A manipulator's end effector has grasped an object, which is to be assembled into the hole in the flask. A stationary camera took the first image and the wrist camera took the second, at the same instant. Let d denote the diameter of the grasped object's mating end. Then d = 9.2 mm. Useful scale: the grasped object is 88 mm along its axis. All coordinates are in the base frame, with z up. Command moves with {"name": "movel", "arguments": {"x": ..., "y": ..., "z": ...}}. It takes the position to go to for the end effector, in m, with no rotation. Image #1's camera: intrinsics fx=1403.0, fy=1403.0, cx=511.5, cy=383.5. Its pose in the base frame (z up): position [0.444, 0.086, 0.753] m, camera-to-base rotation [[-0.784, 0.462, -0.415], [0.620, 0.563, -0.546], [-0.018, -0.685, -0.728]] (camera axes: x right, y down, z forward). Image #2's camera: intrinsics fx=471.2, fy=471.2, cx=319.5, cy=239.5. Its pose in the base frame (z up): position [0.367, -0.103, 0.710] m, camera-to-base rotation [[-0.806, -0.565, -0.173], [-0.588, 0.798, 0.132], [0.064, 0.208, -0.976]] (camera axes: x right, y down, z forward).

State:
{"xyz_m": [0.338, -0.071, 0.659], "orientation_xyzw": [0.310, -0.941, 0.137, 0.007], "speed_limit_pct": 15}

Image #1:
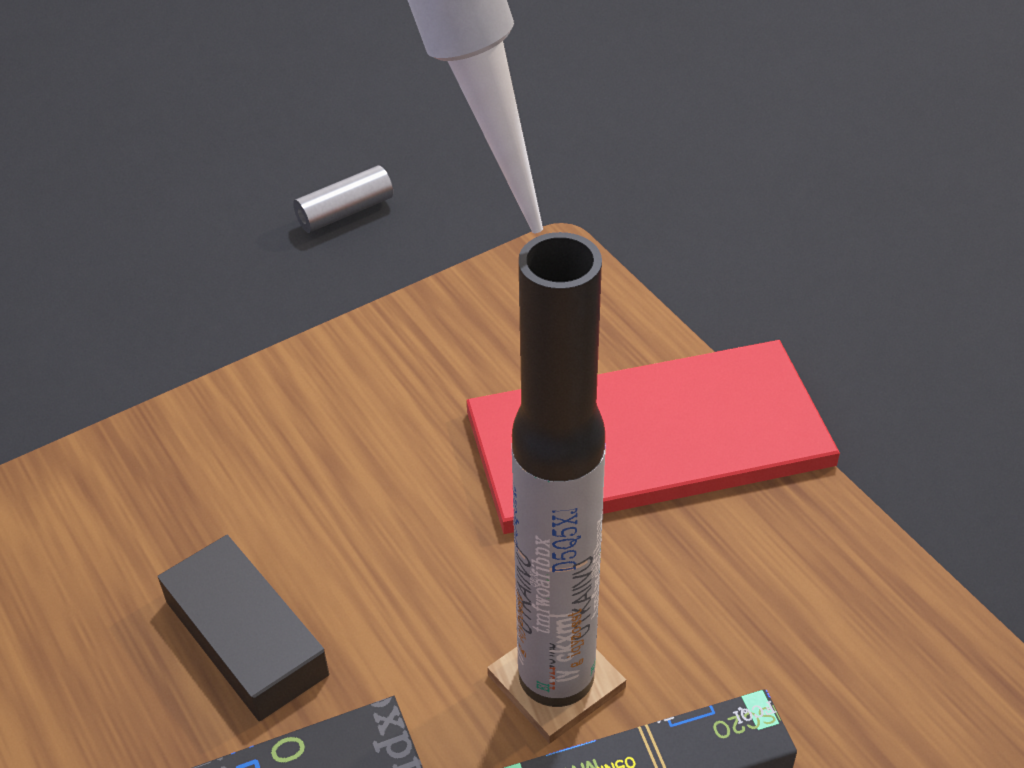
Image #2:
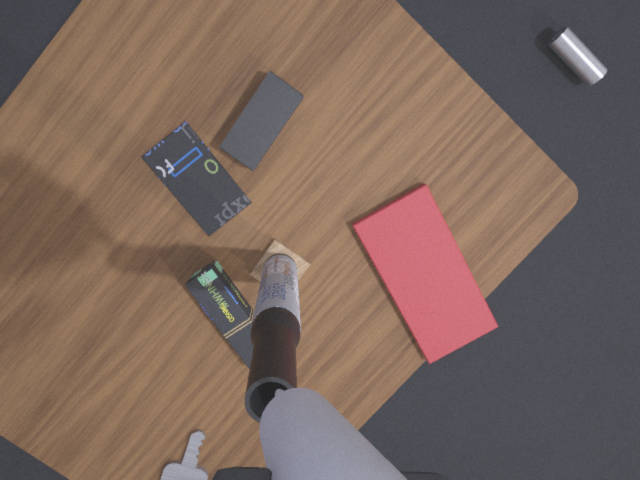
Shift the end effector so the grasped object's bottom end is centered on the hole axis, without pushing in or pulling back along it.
{"name": "movel", "arguments": {"x": 0.337, "y": -0.066, "z": 0.659}}
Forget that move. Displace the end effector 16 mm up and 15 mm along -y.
{"name": "movel", "arguments": {"x": 0.338, "y": -0.086, "z": 0.675}}
